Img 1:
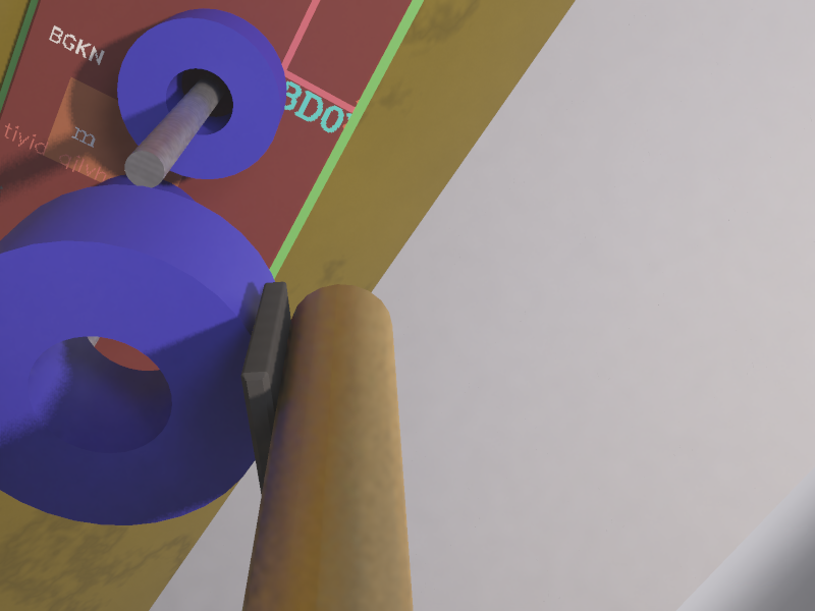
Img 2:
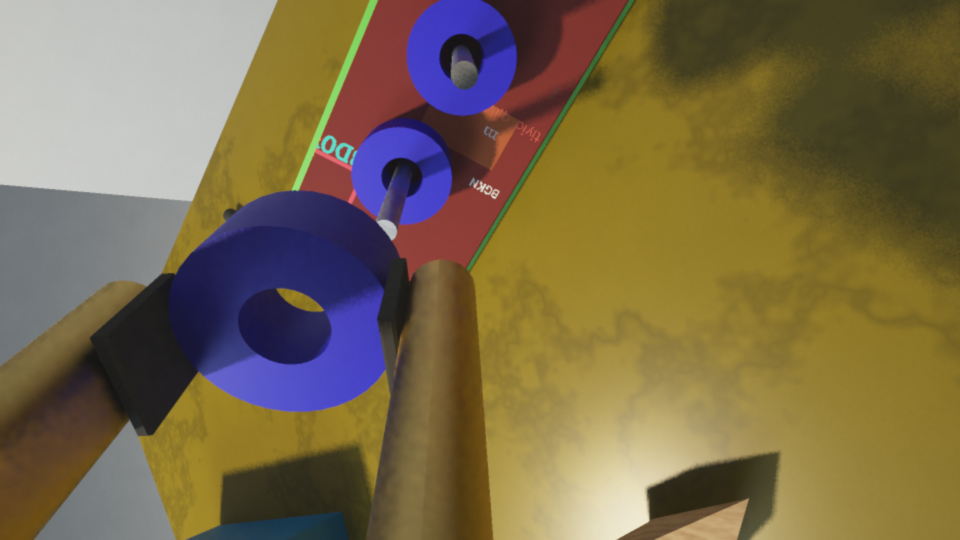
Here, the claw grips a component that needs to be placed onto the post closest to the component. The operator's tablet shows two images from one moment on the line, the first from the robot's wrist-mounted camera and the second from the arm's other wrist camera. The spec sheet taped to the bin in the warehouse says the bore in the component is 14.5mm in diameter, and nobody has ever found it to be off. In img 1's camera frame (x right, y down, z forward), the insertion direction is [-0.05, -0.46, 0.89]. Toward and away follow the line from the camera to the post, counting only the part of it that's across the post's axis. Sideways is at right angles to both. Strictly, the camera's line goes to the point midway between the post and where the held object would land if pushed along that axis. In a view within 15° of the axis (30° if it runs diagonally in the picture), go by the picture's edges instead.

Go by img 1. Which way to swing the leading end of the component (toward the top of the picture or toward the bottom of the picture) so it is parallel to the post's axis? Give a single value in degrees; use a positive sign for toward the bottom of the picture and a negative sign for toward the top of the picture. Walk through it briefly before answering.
Leading end at (141, 320)
10 mm back along its center line: (118, 363)
If it were straight, that would be at (118, 363)
The difference has a component of 0.0 px toward the top of the picture
At about 7.83 px/mm, that's 0.0 / 7.83 = 0.0 mm
Its tail end leans asin(0.0 / 10) = 0° that way
=> 0

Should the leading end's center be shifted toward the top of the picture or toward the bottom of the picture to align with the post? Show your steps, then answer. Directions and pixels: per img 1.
Leading end at (141, 320), post at (144, 169)
Gap along the axis ≈ 39.7 mm
Pushed straight on, it lands at (200, 208)
Its miss has a component of 39.8 px toward the bottom of the picture
Scale that way ≈ 5.84 px/mm
Offset = 39.8 / 5.84 = 6.8 mm
=> Up

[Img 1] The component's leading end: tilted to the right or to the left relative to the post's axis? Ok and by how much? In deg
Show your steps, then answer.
Leading end at (141, 320)
10 mm back along its center line: (118, 363)
If it were straight, that would be at (118, 363)
The difference has a component of 0.0 px to the right
At about 9.13 px/mm, that's 0.0 / 9.13 = 0.0 mm
Its tail end leans asin(0.0 / 10) = 0° that way
=> 0°
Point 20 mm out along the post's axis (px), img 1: (109, 212)
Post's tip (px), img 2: (384, 231)
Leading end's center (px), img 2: (311, 278)
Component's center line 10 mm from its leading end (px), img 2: (297, 306)
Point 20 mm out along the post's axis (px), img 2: (374, 264)
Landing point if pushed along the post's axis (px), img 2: (350, 207)
